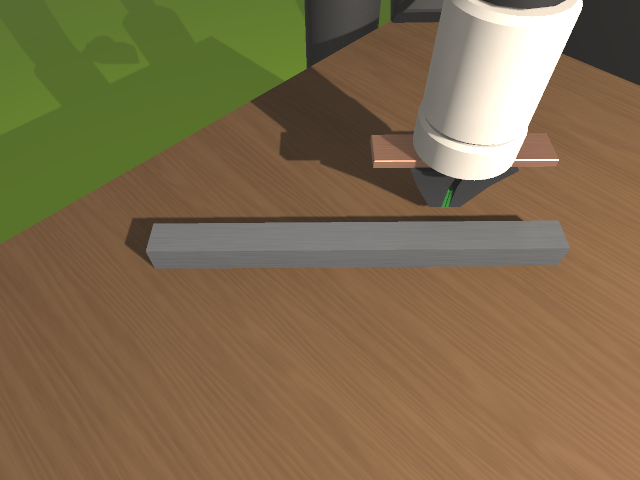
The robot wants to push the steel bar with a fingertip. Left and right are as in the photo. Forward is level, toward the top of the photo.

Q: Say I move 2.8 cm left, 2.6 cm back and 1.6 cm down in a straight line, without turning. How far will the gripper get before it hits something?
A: About 1.5 cm
